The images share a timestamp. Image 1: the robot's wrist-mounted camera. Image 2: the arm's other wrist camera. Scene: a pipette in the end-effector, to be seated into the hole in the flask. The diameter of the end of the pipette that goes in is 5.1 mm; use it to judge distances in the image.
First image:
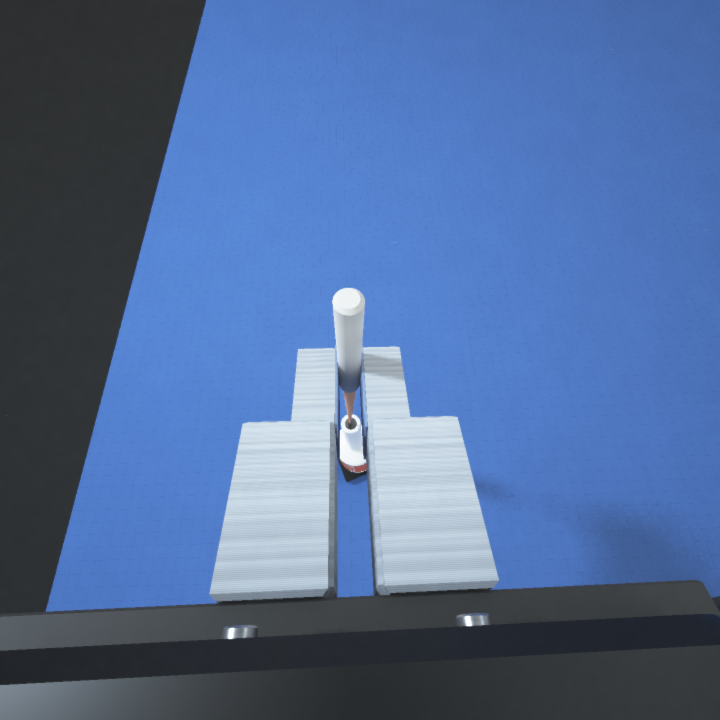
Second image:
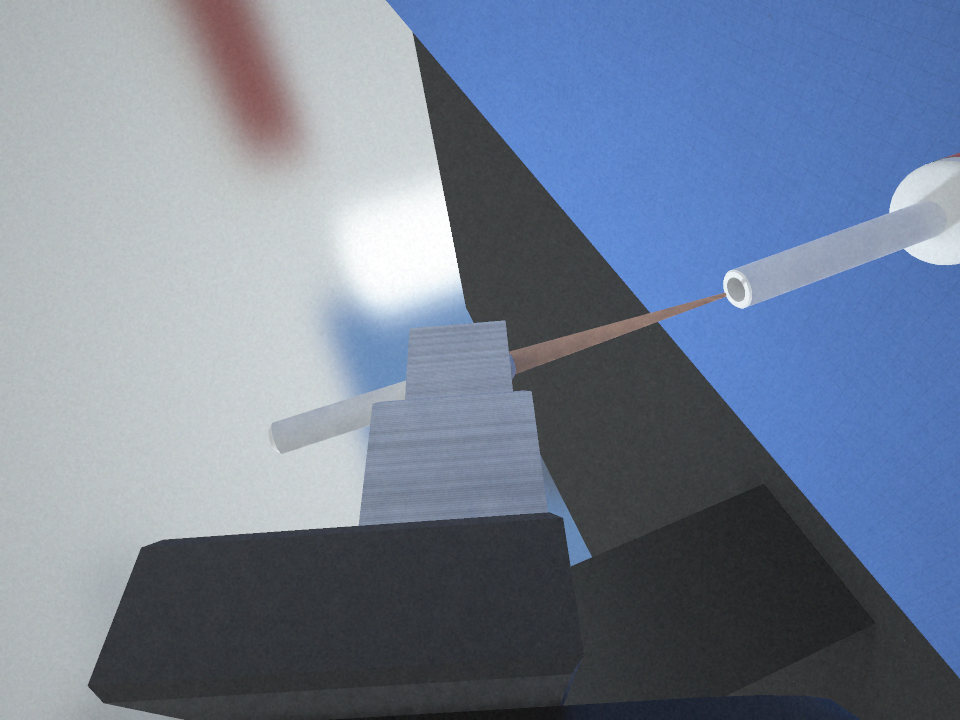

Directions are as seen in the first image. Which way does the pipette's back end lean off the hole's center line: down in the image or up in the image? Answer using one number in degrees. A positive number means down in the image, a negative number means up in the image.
-1
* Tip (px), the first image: [349, 422]
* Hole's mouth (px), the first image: [350, 423]
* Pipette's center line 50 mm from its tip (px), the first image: [349, 388]
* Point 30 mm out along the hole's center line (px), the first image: [347, 407]
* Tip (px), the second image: [725, 294]
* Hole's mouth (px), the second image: [735, 289]
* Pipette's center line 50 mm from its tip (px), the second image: [528, 357]
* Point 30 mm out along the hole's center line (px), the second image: [622, 331]
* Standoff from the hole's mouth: 2.9 mm
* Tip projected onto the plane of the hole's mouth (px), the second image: [735, 290]
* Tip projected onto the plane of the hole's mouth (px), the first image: [350, 423]

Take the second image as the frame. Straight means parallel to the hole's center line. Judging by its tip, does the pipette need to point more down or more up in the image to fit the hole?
up
